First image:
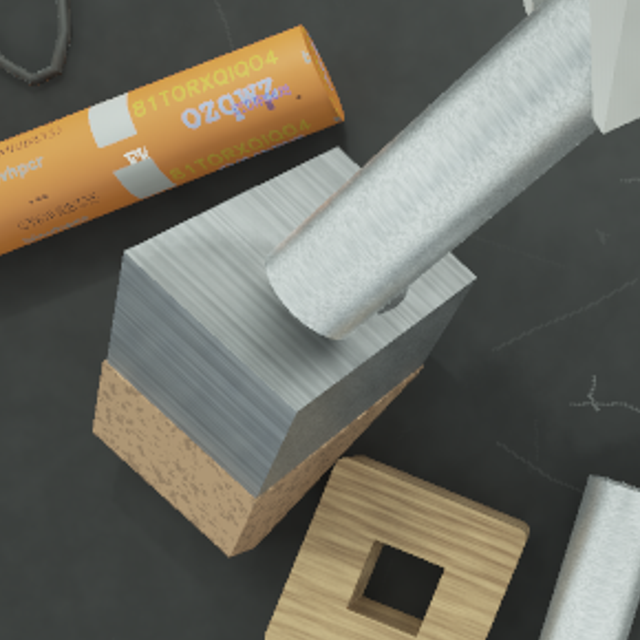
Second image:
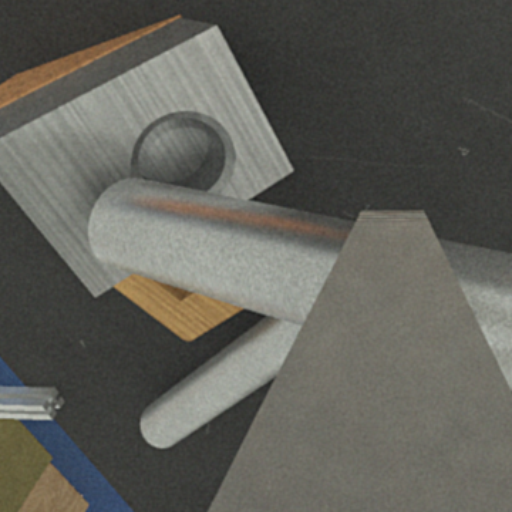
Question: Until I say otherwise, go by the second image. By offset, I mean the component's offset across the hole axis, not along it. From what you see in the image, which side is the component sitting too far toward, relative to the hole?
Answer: The left

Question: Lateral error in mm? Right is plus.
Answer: -15.0 mm

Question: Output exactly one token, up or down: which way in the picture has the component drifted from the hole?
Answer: down

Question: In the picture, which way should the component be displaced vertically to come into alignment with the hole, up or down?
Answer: Up

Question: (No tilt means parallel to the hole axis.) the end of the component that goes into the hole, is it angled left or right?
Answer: left
